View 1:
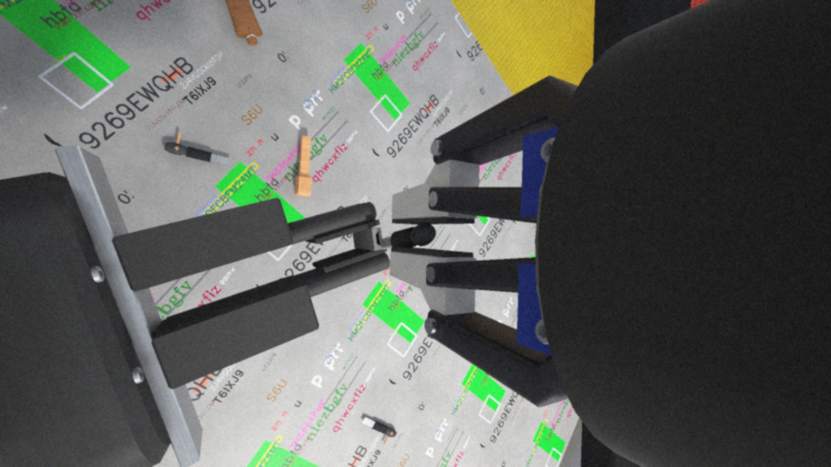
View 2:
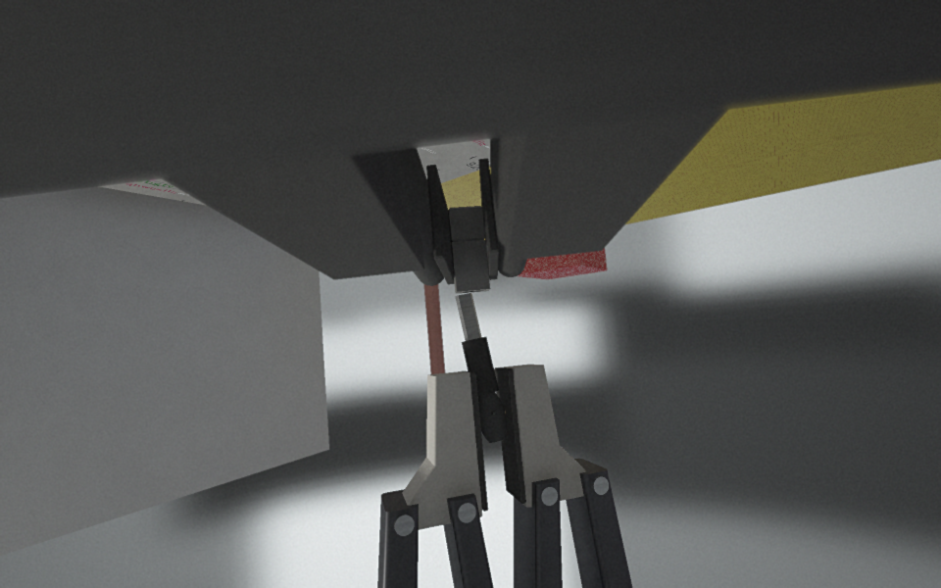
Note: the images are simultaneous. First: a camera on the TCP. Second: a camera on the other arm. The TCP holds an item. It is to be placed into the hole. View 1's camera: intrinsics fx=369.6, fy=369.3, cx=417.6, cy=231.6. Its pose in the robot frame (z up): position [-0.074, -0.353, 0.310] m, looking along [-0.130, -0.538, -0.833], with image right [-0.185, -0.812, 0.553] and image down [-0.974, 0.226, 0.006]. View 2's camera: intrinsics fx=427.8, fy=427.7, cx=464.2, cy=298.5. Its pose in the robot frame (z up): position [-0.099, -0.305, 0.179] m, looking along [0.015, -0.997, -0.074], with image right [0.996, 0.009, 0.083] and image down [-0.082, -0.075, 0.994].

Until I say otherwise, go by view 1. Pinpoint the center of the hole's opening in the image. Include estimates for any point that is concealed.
(377, 238)
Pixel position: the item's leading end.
(382, 243)
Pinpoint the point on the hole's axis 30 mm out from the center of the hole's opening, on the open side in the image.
(413, 240)
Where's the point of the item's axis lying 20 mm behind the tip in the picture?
(403, 239)
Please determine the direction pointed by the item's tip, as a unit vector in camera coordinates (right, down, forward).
[-0.49, 0.12, 0.86]
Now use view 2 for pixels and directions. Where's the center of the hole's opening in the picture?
(472, 291)
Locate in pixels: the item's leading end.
(463, 294)
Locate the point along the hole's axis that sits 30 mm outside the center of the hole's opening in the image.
(482, 400)
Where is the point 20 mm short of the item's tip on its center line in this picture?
(479, 364)
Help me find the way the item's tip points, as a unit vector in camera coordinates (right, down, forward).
[-0.22, -0.97, 0.10]
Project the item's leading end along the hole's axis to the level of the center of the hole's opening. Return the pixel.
(463, 292)
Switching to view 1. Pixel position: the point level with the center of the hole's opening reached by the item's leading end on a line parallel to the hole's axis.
(381, 243)
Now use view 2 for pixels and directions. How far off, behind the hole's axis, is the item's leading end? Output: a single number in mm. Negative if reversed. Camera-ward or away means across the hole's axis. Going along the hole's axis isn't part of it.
1.2
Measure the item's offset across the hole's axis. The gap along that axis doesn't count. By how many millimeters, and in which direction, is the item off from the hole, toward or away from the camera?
1.2 mm away from the camera
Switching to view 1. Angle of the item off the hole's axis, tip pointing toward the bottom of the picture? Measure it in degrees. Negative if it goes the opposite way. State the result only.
7
